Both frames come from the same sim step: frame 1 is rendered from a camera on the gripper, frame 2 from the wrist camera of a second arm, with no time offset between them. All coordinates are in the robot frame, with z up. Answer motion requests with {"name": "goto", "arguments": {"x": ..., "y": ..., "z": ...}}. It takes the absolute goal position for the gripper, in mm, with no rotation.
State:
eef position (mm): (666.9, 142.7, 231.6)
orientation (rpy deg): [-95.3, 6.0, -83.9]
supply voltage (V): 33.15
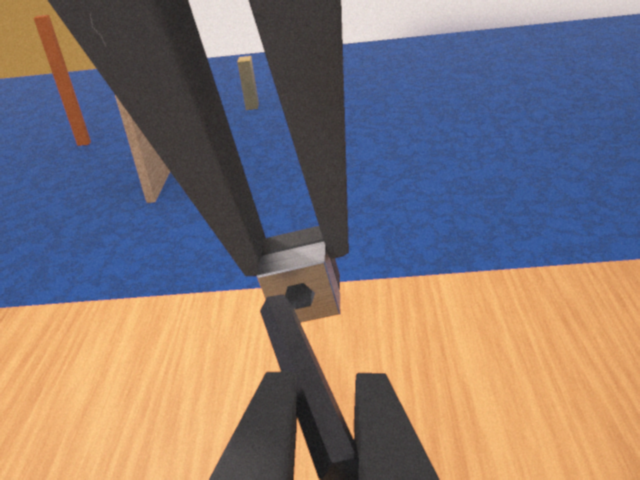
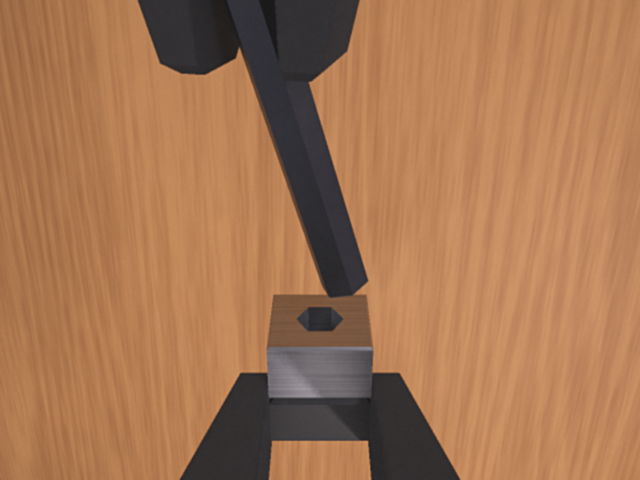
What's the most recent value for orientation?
[-95.3, 6.0, -83.9]
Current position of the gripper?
(666.9, 142.7, 231.6)
